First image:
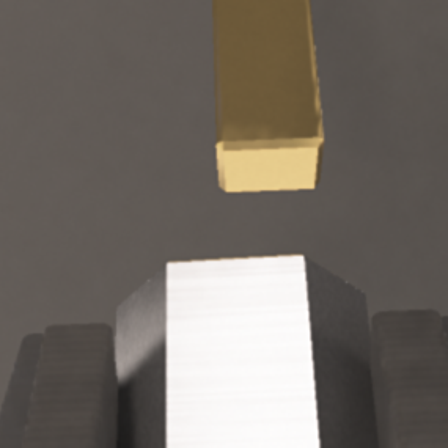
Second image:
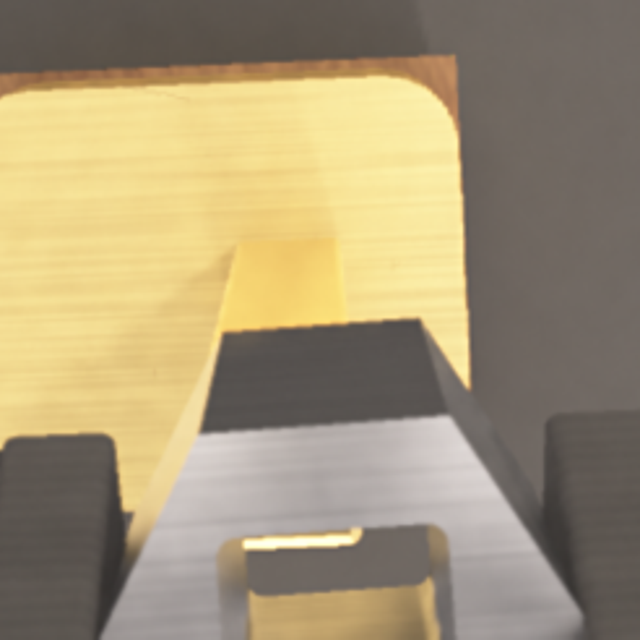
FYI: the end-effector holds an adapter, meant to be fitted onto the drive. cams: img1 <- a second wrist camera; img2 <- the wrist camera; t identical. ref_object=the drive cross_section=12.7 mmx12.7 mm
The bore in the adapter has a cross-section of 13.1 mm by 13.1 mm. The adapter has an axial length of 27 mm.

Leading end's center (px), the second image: (333, 497)
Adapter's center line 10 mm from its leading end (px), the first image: (244, 388)
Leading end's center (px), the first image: (240, 297)
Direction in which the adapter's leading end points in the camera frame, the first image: [-0.04, -0.80, 0.60]
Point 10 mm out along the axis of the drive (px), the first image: (275, 249)
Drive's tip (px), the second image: (279, 468)
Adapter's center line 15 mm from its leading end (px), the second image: (336, 573)
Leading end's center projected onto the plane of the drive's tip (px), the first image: (235, 179)
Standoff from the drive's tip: 15 mm

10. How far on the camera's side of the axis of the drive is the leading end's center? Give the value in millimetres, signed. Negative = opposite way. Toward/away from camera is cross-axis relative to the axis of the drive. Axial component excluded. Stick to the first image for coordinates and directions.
-2

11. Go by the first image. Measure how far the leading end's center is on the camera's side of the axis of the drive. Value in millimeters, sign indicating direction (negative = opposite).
-2
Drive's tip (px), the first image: (270, 170)

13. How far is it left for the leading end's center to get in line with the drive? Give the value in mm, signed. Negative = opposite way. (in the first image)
-4

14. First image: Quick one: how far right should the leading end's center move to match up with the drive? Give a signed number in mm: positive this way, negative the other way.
4
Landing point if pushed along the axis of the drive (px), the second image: (331, 439)

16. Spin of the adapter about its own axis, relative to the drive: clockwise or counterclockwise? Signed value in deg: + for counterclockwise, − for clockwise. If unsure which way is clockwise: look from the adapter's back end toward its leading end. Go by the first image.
2

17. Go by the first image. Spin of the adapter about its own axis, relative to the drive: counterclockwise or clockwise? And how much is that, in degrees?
2° counterclockwise
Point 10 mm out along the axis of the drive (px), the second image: (277, 508)

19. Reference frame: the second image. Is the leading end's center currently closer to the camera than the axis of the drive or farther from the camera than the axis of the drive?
Closer
